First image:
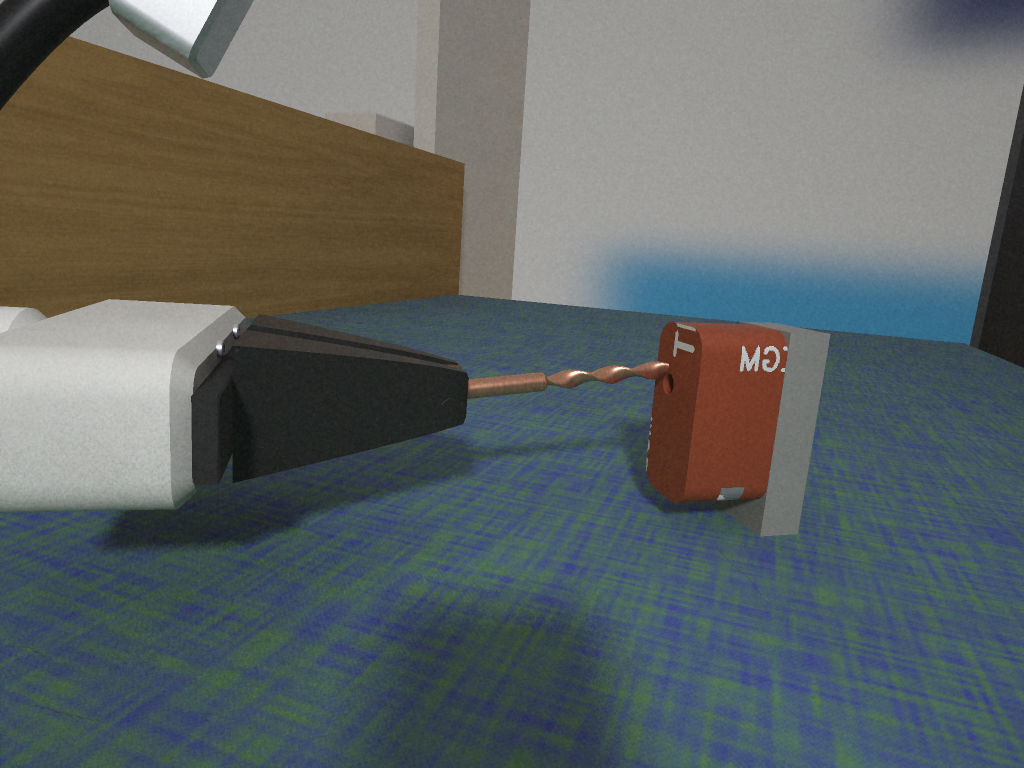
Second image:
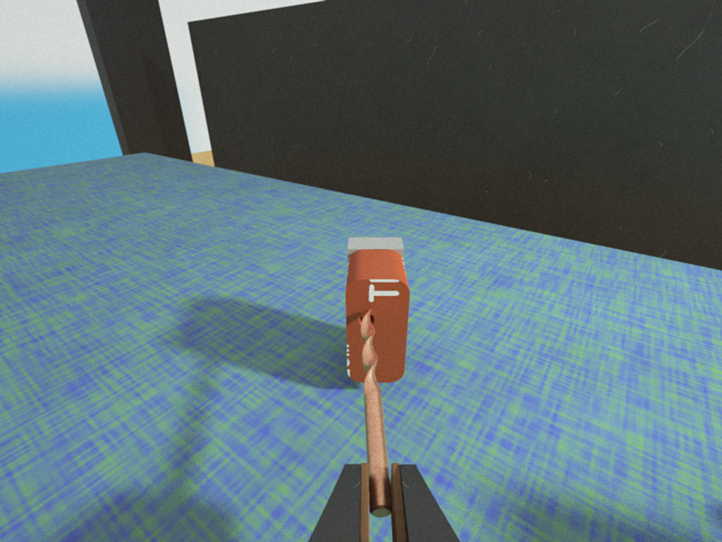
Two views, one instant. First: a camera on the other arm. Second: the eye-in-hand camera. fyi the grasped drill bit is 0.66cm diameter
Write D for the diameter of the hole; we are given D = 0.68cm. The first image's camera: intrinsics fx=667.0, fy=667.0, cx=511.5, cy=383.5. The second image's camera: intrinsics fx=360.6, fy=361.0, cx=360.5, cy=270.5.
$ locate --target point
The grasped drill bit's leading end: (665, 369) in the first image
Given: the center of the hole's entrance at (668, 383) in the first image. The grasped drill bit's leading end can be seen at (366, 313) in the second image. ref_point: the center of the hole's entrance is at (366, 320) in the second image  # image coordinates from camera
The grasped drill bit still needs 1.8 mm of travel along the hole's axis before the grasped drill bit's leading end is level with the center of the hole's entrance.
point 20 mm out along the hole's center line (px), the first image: (618, 383)
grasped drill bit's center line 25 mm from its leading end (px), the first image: (603, 375)
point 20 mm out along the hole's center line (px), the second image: (367, 346)
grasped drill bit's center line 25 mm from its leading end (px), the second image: (369, 351)
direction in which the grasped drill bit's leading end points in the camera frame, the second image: [-0.03, -0.55, 0.84]
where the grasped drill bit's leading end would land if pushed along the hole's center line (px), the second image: (366, 310)
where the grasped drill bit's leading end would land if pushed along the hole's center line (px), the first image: (669, 369)
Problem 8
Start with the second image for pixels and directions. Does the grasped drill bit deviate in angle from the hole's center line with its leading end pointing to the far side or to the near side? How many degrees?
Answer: near side, 6 deg
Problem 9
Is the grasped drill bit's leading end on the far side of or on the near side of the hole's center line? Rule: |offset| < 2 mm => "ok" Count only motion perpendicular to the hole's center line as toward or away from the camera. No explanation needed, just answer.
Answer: near side
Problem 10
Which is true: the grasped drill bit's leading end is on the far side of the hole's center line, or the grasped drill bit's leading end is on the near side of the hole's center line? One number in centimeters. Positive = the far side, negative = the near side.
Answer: -0.54
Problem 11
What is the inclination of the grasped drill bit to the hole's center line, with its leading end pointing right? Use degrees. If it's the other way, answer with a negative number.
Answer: -2
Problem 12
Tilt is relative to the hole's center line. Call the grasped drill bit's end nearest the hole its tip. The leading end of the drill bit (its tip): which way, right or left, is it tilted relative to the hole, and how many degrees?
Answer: Left, 2°
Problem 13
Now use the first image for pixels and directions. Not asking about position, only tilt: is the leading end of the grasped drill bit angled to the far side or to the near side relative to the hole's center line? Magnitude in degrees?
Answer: far side, 1 deg
